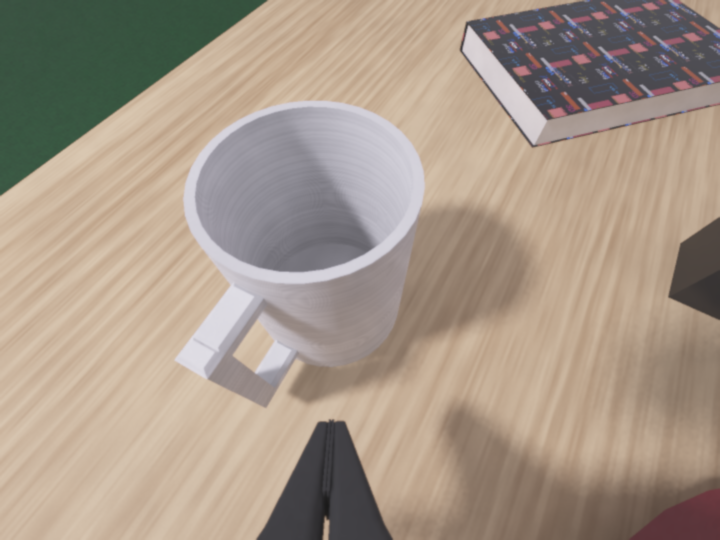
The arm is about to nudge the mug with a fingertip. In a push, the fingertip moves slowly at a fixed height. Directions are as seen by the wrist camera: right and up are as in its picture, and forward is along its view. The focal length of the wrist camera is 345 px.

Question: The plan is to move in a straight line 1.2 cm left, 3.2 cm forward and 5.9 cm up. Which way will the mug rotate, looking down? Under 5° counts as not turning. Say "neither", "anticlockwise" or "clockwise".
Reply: neither

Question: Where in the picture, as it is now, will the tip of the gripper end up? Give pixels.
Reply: (310, 250)
